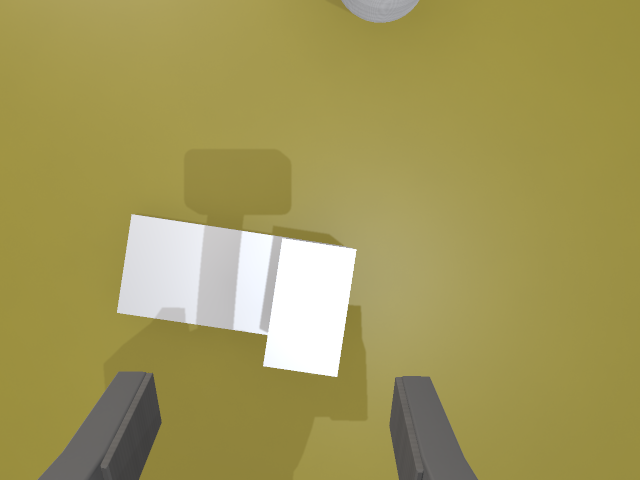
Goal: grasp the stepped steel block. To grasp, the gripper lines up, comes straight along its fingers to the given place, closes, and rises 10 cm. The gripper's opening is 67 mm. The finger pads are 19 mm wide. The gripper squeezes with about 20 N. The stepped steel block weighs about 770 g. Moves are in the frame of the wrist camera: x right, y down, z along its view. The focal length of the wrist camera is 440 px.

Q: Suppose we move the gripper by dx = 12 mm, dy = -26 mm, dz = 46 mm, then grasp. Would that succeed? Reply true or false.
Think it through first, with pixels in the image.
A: Open fingertips: (232, 288) and (403, 292)
Their height above the table: 36 mm
Way in: clear.
The fingers overlap it by 28 mm from their tips.
Width at the pads: 27 mm
Once gripped, the pads press on it head-on.
Weight: about 770 g
Center of mass: (271, 288)
The pads can hold that.
Answer: true

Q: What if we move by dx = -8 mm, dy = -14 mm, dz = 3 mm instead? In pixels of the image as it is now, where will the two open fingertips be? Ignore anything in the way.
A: (132, 345) and (361, 349)

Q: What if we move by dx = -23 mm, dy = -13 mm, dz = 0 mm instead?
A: (79, 352) and (313, 356)
